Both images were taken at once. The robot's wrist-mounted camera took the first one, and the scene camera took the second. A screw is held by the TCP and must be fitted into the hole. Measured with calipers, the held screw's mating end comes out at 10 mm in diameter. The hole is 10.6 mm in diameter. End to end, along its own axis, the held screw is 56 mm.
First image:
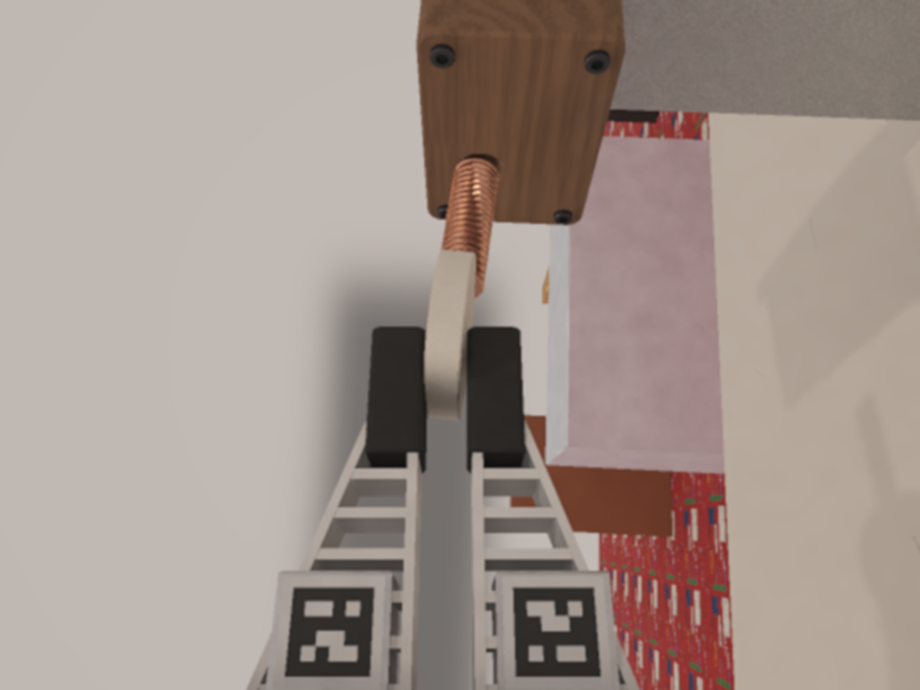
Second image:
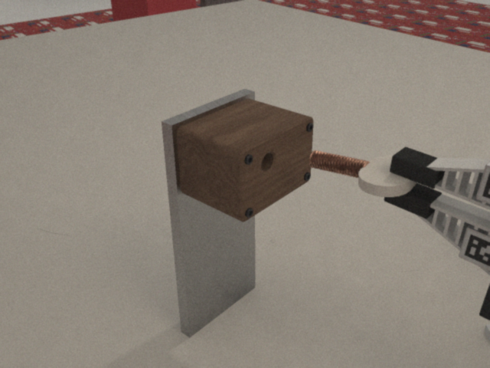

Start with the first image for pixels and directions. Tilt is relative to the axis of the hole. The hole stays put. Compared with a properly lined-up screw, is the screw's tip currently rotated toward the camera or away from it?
The tip is rotated 6° away from the camera.

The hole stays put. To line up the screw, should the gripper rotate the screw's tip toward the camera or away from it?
Rotate the tip 6° toward the camera.

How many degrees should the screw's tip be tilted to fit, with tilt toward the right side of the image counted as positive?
-4°

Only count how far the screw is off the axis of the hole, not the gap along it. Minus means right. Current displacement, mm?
0.8 mm

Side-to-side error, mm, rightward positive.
-0.8 mm

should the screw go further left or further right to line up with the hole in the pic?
further right

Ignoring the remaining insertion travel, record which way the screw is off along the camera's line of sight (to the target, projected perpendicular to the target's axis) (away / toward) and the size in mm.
Toward, 18.2 mm

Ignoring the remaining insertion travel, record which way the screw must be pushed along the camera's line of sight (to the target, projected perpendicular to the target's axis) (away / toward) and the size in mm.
Away, 18.2 mm
